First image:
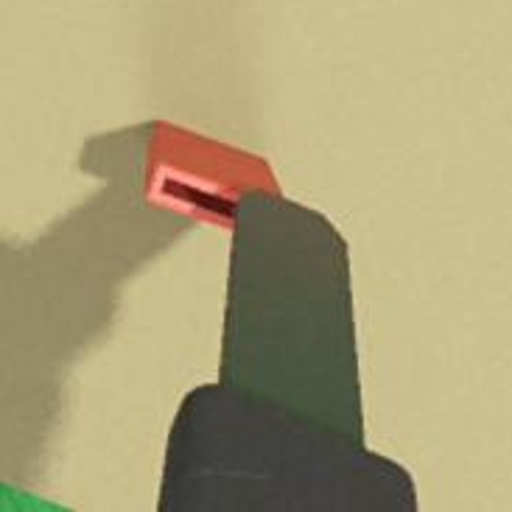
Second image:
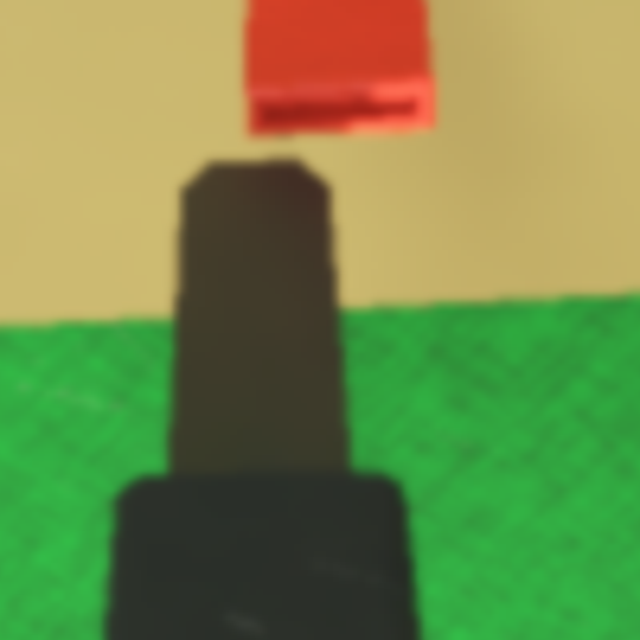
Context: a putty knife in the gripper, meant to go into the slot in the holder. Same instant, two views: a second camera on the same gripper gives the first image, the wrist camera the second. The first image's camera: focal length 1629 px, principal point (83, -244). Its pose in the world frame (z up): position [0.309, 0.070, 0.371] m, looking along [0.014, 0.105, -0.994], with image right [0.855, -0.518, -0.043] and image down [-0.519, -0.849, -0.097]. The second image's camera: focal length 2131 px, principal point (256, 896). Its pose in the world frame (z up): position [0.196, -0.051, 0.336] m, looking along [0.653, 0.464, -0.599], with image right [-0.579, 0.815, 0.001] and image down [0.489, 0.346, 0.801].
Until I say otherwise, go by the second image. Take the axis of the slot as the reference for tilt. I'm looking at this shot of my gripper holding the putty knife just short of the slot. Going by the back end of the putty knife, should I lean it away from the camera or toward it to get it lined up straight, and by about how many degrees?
Away from the camera, 11°

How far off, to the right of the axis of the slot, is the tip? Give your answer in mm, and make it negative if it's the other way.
-9.0

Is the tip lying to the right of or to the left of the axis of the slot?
left

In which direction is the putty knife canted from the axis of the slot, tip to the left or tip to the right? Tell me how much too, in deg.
left, 1 deg

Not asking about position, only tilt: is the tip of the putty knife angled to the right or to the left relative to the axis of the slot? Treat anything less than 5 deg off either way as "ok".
ok

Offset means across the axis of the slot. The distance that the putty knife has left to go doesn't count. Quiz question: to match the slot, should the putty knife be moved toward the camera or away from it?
Toward it

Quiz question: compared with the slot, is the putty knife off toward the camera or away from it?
Away from it
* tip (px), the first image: (290, 202)
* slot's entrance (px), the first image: (218, 205)
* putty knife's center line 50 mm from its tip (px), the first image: (290, 366)
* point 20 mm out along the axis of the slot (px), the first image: (224, 232)
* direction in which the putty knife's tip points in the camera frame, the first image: [0.13, -0.08, 0.99]
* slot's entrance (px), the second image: (339, 111)
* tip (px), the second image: (254, 162)
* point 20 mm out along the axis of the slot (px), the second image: (344, 229)
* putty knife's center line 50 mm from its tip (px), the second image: (258, 395)
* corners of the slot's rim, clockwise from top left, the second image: (260, 105), (418, 97), (418, 118), (262, 126)
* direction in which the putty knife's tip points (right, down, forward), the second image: [-0.01, -0.67, 0.75]
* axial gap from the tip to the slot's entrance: 2.0 mm
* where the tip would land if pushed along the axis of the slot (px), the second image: (254, 150)
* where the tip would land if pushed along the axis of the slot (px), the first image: (289, 200)

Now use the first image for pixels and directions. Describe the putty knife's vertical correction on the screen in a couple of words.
Move it down

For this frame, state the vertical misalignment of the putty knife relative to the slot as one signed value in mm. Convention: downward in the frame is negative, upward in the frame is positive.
+0.7 mm

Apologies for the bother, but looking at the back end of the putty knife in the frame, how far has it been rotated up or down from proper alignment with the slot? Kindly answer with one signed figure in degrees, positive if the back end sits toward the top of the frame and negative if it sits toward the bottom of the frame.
-10°
